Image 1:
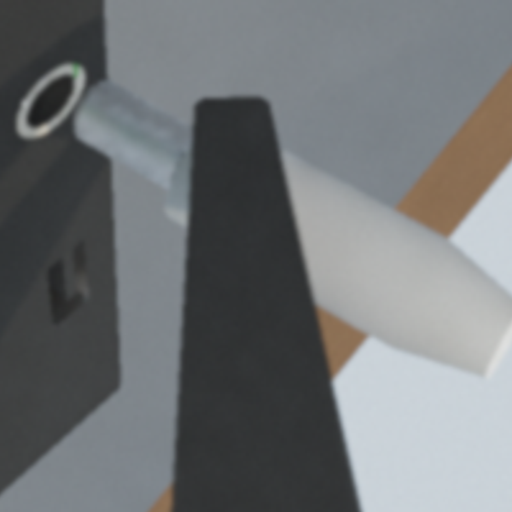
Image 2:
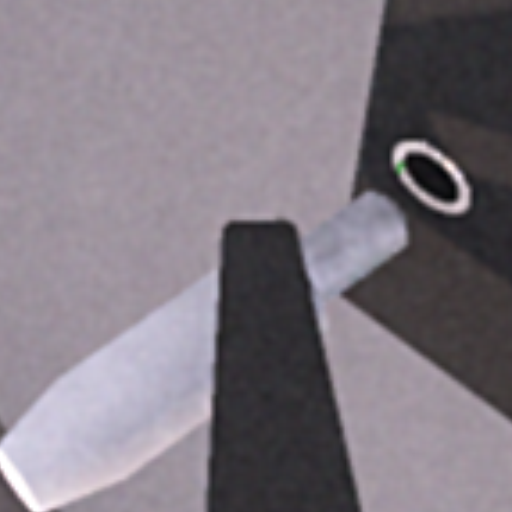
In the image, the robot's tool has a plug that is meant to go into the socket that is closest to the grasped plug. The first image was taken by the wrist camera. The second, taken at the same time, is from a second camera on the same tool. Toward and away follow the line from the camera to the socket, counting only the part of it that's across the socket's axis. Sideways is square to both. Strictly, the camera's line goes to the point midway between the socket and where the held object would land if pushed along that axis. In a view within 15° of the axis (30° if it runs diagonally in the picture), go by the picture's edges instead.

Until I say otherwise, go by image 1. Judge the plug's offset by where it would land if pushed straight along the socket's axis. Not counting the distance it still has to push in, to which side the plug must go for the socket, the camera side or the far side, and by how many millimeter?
To the far side, 1.7 mm.
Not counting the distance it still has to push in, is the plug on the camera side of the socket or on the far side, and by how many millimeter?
On the camera side, 1.7 mm.
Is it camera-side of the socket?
Yes.
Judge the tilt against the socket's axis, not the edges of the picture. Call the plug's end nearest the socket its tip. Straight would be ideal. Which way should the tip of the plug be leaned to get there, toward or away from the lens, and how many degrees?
Away from the lens, 3°
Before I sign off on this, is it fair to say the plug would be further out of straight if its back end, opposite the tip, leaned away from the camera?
Yes
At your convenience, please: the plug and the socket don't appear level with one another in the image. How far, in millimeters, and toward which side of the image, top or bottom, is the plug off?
Toward the top, 1.8 mm
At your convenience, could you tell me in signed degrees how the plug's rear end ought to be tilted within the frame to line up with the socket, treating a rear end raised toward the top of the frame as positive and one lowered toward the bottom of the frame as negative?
-10°
